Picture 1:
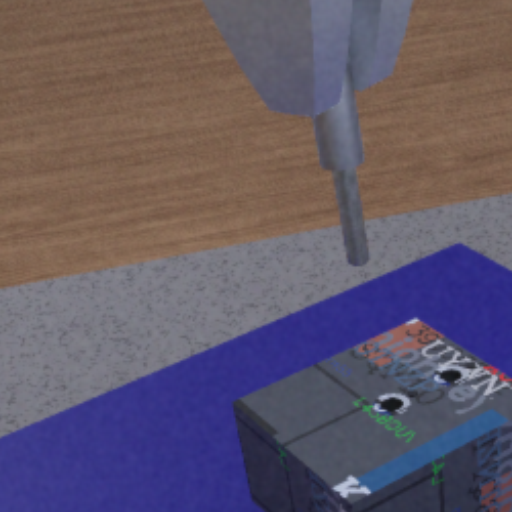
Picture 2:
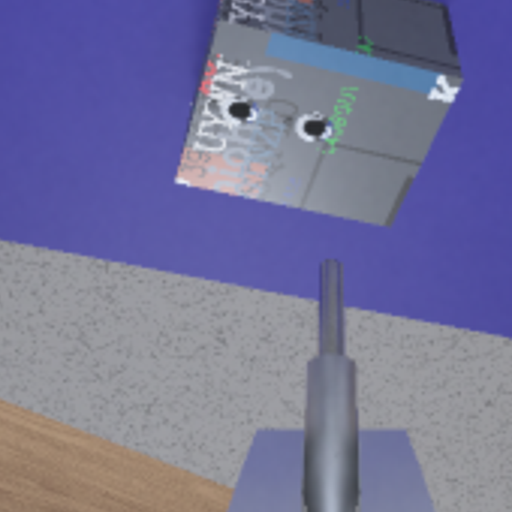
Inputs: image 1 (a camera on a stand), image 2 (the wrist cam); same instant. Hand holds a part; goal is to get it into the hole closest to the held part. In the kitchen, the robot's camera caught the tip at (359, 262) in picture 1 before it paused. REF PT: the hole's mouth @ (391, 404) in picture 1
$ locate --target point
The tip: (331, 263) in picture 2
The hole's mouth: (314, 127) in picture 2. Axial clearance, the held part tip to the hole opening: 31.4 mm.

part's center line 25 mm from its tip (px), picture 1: (335, 119)
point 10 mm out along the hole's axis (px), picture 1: (387, 360)
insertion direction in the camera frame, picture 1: [0.06, 0.76, 0.65]
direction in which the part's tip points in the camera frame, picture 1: [0.12, 0.78, 0.61]
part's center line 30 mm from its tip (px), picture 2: (331, 450)
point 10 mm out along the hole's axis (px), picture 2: (313, 163)
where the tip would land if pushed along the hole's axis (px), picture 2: (331, 135)
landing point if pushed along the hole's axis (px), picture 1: (373, 409)

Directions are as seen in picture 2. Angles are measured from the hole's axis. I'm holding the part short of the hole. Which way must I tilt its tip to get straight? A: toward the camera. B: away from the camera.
B

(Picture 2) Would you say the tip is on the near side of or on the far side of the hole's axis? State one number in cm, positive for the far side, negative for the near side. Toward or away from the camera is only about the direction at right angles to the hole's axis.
0.19

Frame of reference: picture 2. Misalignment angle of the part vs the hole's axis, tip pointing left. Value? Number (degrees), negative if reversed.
0

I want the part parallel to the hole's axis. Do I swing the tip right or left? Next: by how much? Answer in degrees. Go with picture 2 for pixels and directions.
0°

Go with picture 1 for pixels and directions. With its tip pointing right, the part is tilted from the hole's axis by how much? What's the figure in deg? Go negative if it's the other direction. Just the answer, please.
3

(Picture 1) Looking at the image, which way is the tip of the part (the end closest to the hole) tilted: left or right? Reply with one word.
right
